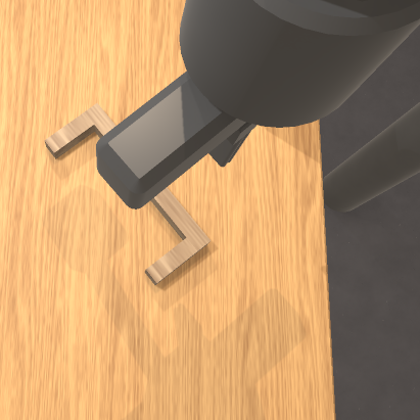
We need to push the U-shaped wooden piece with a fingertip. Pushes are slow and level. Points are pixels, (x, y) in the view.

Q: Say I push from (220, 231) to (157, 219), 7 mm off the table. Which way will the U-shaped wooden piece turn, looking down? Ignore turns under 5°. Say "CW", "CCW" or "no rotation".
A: CW
